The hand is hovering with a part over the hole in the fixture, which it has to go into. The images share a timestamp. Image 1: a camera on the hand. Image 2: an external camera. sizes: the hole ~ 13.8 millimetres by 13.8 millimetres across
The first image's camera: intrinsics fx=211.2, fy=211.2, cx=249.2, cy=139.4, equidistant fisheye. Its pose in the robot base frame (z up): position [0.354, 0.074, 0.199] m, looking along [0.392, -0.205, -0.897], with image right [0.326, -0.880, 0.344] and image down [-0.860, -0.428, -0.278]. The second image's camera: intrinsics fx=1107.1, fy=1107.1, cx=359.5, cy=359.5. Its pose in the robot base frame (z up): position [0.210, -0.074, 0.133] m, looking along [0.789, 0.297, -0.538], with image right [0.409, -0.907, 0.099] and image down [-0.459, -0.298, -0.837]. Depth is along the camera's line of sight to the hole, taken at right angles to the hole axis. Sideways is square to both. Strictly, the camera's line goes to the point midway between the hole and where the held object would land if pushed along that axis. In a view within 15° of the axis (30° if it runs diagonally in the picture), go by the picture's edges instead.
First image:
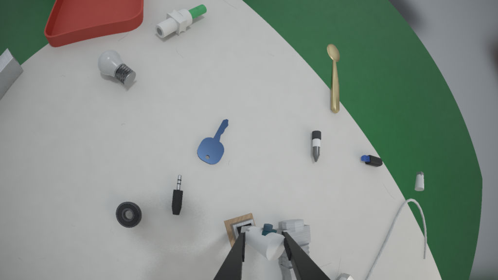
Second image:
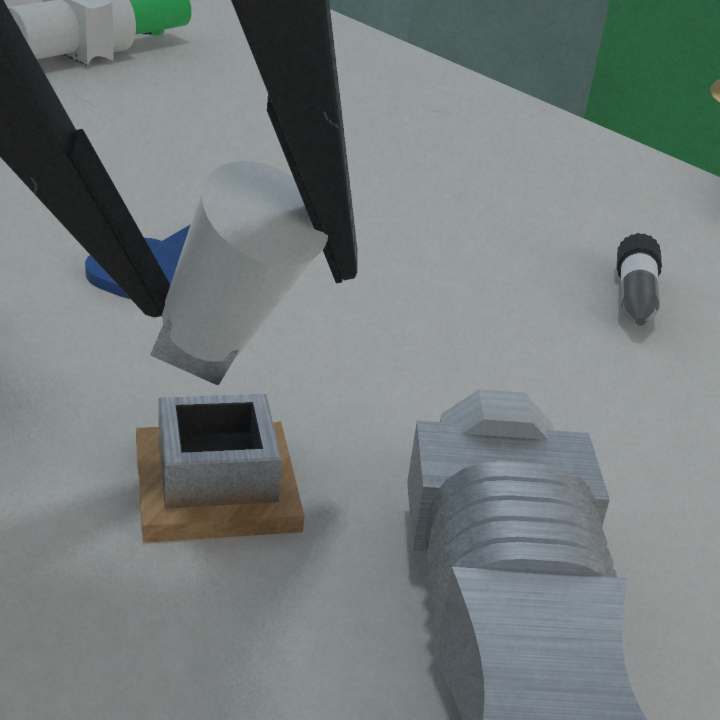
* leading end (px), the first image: [246, 232]
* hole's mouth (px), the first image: [245, 232]
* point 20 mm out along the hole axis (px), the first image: [253, 235]
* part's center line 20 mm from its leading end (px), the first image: [262, 241]
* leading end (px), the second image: [193, 346]
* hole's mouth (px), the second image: [218, 426]
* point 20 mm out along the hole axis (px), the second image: [222, 331]
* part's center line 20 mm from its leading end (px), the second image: [233, 273]
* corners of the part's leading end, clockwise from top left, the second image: [172, 308], [234, 336], [216, 385], [151, 355]
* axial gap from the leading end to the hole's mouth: 0.0151 m
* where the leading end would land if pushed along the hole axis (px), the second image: [192, 416]
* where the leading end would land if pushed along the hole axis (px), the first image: [240, 230]
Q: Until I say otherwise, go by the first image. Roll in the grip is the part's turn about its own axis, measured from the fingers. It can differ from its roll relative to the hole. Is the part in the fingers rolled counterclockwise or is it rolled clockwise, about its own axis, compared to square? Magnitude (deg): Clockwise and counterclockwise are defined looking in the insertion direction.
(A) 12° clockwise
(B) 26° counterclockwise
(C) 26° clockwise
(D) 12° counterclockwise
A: A
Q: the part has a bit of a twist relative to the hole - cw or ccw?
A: cw
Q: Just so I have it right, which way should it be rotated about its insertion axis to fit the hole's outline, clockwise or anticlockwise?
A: Anticlockwise
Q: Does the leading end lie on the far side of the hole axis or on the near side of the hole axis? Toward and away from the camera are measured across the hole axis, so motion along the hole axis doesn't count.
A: near side
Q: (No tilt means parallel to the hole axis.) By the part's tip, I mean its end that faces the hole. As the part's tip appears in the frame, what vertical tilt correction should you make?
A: Tip tilted down
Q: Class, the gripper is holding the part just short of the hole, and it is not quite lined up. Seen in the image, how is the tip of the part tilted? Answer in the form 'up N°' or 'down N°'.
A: up 5°
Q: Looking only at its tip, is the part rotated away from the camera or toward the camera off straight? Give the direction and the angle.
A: Toward the camera, 25°
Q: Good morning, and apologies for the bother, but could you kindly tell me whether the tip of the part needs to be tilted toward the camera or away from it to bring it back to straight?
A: Away
